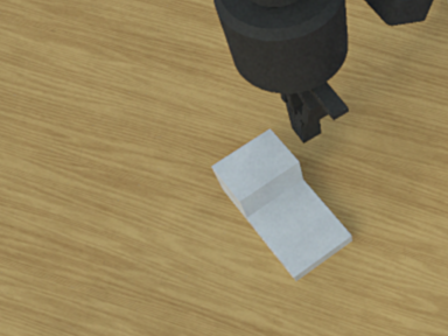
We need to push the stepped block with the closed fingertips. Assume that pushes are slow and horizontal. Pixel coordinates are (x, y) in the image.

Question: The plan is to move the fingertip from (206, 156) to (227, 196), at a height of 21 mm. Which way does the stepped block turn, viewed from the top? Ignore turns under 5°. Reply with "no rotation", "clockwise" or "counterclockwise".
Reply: counterclockwise
